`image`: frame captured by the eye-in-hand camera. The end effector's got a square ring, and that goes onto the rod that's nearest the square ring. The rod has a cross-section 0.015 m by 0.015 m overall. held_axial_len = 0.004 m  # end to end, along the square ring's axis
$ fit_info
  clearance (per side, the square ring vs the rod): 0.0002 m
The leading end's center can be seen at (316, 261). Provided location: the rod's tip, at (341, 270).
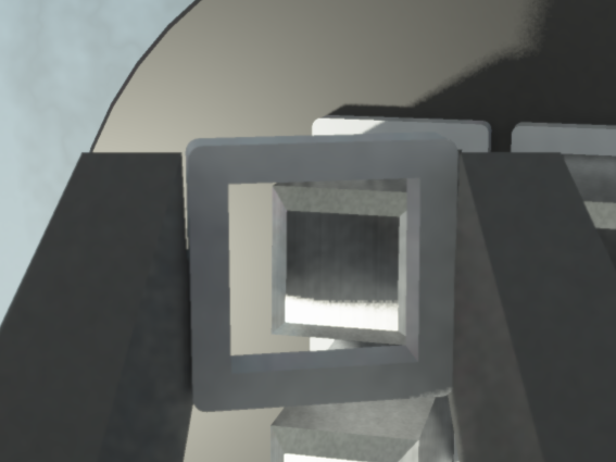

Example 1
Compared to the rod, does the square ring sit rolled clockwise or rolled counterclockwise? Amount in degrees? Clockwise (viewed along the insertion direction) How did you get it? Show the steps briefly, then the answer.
Across its leading end, its midline runs from (187, 267) to (441, 256)
Matched to the rod, that would run from (187, 266) to (441, 257)
So it's rolled about 1° counterclockwise
=> 1 degree counterclockwise
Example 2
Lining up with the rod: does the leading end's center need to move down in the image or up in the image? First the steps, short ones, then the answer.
Leading end at (316, 261), rod at (341, 270)
Gap along the axis ≈ 13.0 mm
Pushed straight on, it lands at (348, 231)
Its miss has a component of 39.3 px up in the image
Scale that way ≈ 10.27 px/mm
Offset = 39.3 / 10.27 = 3.8 mm
=> Down
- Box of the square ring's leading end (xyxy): [184, 130, 443, 393]
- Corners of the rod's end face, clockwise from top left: (286, 210), (399, 216), (397, 330), (285, 321)
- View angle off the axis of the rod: 18 degrees
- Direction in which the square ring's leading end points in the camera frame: [-0.17, -0.14, 0.98]
